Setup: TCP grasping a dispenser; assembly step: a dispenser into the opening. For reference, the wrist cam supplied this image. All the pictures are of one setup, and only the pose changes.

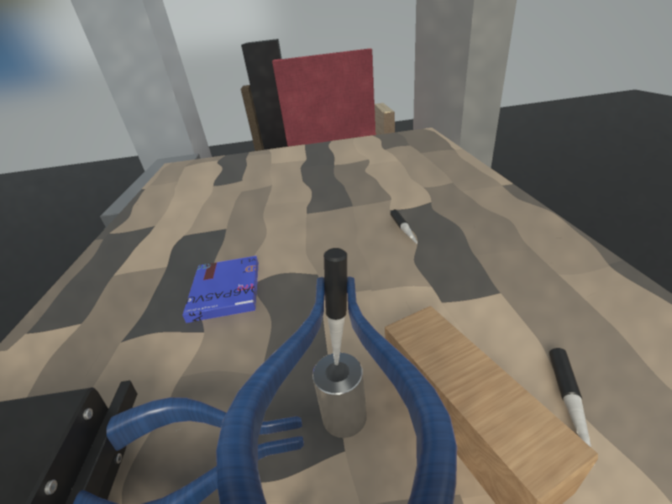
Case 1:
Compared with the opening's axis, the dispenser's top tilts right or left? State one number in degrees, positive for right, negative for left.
6
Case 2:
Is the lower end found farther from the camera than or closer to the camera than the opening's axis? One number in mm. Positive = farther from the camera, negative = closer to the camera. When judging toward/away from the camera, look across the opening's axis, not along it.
4
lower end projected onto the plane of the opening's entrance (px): (336,366)

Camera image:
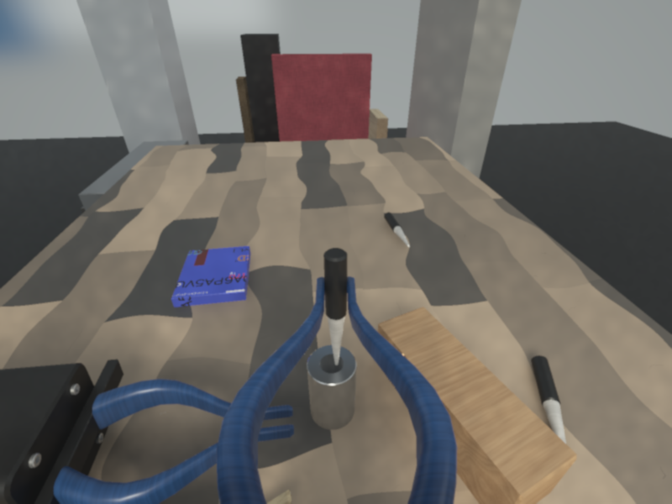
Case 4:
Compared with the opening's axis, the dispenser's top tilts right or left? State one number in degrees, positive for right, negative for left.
0
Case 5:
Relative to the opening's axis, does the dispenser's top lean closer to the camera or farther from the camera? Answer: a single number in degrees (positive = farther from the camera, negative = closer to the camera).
0
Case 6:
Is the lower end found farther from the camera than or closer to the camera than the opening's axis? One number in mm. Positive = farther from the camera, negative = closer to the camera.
-1
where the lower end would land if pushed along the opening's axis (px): (336,364)

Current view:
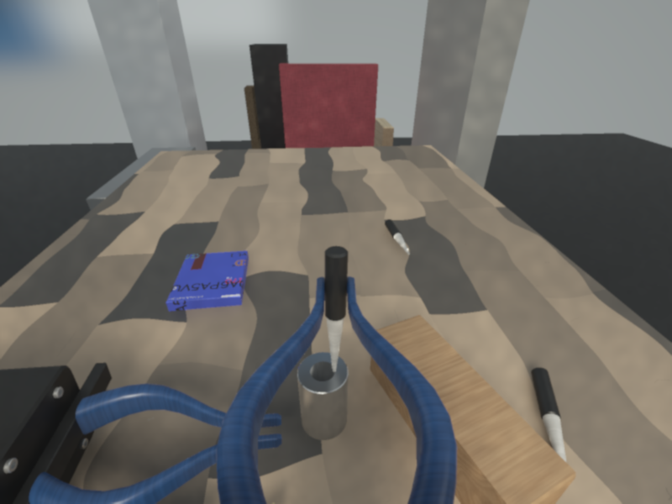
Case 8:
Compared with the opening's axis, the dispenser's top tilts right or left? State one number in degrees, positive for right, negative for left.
1
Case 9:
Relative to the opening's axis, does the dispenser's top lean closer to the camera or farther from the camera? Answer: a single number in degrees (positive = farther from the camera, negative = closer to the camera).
4
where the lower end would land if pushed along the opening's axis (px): (334,370)

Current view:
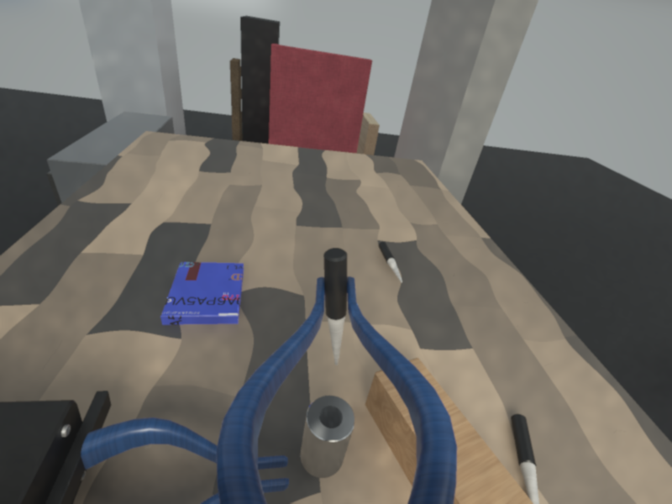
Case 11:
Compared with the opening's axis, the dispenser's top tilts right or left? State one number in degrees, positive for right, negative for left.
-8
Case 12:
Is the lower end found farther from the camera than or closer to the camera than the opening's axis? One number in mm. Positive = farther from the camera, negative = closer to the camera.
15
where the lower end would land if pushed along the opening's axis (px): (330,392)
